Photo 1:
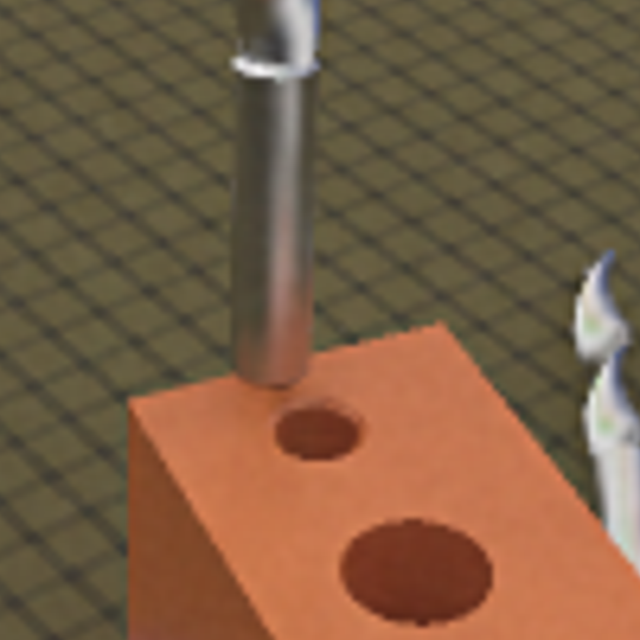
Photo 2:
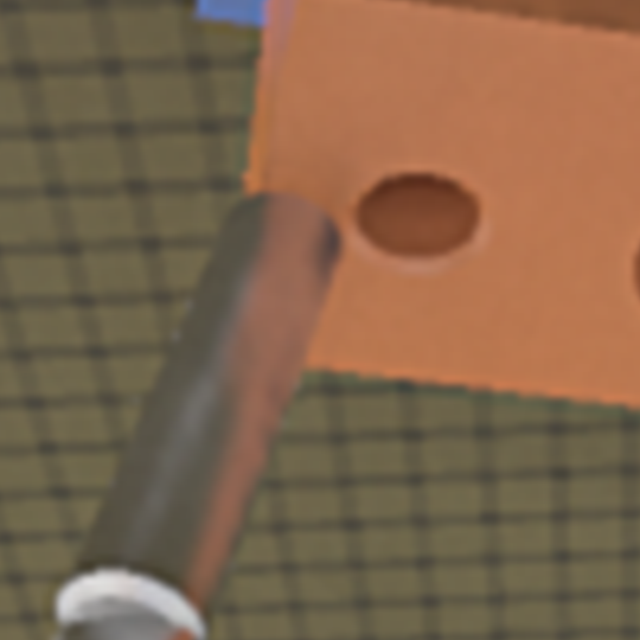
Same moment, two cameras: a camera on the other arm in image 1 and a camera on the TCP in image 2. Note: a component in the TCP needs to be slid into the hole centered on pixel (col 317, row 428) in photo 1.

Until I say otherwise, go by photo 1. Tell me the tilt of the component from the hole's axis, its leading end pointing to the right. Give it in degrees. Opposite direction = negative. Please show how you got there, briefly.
Leading end at (270, 373)
30 mm back along its center line: (275, 140)
If it were straight, that would be at (278, 167)
The difference has a component of 5.0 px to the left
At about 8.76 px/mm, that's 5.0 / 8.76 = 0.6 mm
Its back end leans asin(0.6 / 30) = 1° that way, so its leading end points to the right
So: 1

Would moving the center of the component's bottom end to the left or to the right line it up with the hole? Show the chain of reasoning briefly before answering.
Leading end at (270, 373), hole at (317, 428)
Gap along the axis ≈ 1.0 mm
Pushed straight in, it lands at (269, 380)
Its miss has a component of 49.5 px to the left
Scale that way ≈ 8.34 px/mm
Offset = 49.5 / 8.34 = 5.9 mm
So: right

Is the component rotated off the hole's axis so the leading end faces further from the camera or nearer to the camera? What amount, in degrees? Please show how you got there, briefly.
Leading end at (270, 373)
30 mm back along its center line: (275, 140)
If it were straight, that would be at (278, 167)
The difference has a component of 31.5 px further from the camera
At about 4.88 px/mm, that's 31.5 / 4.88 = 6.5 mm
Its back end leans asin(6.5 / 30) = 13° that way, so its leading end points nearer to the camera
So: nearer, 13°

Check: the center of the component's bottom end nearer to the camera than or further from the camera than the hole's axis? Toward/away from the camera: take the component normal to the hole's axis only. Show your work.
Photo 1: leading end at (270, 373), hole at (317, 428)
Photo 2: leading end at (286, 231), hole at (417, 225)
Let g be the gap along the axis, d the offset away from photo 1's camera, and s the offset to the right in photo 1
s ≈ -5.9 mm
In photo 1 it looks 6.2 mm out along the axis: 0.77 g + 0.64 d + 0.01 s = 6.2
In photo 2 it looks 0.6 mm out along the axis: 0.73 g - 0.4 d - 0.56 s = 0.6
Solving: g = 1.0 mm, d = 8.6 mm
So: further
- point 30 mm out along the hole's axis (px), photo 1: (328, 221)
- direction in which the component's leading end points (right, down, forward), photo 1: [-0.04, 0.88, 0.47]
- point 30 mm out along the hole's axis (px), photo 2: (411, 544)
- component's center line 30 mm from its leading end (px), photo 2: (174, 516)
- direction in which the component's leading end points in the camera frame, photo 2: [0.16, -0.53, 0.83]
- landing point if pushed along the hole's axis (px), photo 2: (287, 222)

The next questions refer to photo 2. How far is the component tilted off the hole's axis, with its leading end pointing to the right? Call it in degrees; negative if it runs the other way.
11

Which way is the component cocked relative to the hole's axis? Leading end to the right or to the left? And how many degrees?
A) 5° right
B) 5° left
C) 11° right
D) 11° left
C

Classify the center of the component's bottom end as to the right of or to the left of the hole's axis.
left

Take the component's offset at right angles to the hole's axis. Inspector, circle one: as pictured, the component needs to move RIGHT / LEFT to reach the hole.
Right
